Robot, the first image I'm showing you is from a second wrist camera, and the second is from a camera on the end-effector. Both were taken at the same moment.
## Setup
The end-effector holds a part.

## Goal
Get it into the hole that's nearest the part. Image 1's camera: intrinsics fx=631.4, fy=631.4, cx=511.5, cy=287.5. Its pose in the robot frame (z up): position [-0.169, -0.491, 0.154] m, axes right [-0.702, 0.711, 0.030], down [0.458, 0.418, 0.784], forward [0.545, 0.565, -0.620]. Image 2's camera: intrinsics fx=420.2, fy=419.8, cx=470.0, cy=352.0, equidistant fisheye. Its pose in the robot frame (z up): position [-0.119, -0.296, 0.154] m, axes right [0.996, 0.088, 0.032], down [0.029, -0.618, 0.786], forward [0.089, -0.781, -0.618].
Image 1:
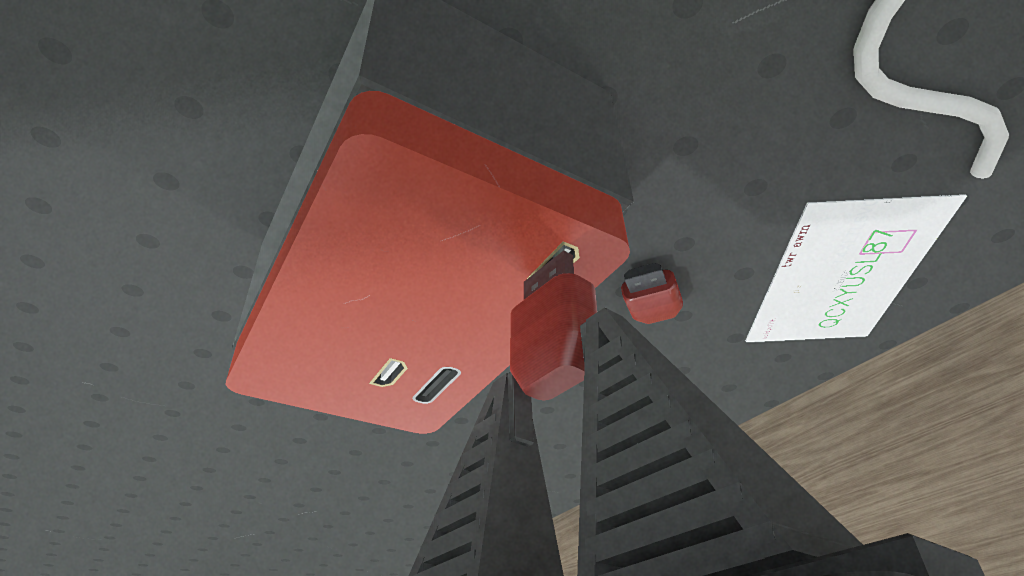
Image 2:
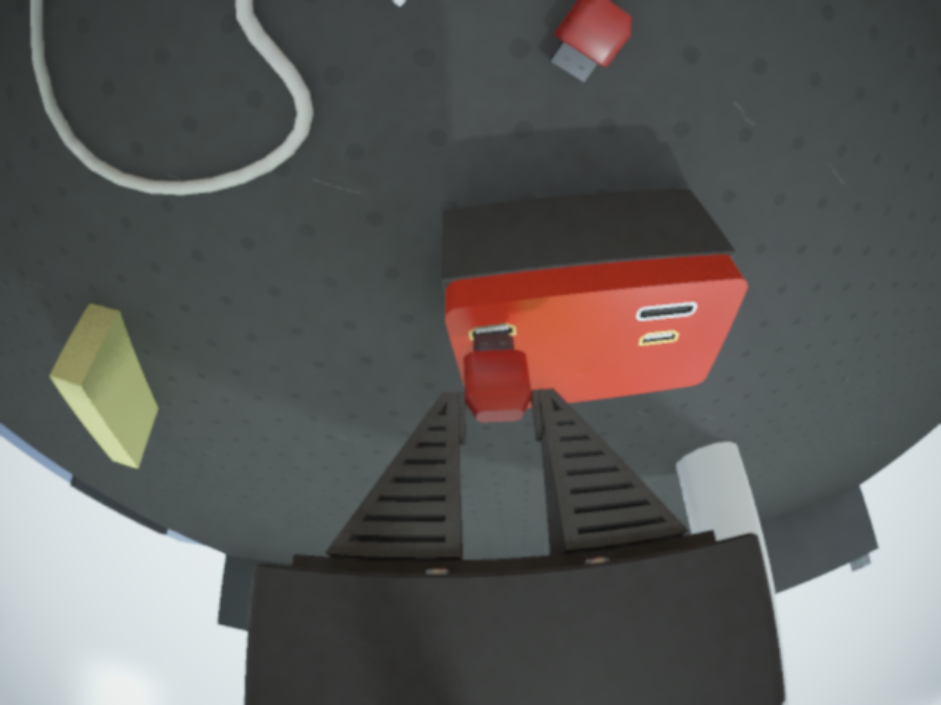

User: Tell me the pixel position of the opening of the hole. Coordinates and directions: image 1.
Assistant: (554, 266)
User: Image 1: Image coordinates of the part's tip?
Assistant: (550, 269)
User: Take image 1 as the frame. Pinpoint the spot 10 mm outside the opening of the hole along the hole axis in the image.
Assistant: (558, 300)
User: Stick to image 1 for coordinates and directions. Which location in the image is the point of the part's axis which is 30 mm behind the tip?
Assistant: (554, 382)
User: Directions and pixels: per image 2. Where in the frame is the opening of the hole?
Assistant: (492, 331)
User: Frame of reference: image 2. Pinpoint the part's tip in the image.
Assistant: (492, 337)
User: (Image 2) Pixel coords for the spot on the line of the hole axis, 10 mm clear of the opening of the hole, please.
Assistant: (494, 354)
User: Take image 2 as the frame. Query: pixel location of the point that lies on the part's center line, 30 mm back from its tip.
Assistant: (499, 415)
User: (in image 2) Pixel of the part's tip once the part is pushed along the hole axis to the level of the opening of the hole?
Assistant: (492, 333)
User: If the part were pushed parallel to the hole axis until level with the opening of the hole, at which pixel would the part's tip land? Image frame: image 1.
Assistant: (550, 264)
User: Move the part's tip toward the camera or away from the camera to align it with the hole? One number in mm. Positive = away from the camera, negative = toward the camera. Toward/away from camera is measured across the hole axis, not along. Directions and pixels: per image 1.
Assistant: 1
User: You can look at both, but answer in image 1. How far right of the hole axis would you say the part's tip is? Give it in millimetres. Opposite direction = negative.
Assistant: -1
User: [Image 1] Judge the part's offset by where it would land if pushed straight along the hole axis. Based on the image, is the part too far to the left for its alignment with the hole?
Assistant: Yes
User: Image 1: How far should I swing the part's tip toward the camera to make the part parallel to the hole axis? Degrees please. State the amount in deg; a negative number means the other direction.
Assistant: 1
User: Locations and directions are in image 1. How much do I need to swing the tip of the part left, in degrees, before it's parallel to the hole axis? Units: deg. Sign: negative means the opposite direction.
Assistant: 2
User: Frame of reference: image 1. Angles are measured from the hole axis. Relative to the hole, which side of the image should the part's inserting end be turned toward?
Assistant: Left
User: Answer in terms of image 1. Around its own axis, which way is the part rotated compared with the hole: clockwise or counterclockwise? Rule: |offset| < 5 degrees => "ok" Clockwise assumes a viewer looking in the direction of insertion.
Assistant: Clockwise
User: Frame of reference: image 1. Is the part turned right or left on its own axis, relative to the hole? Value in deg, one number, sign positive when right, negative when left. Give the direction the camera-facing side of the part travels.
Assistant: 8
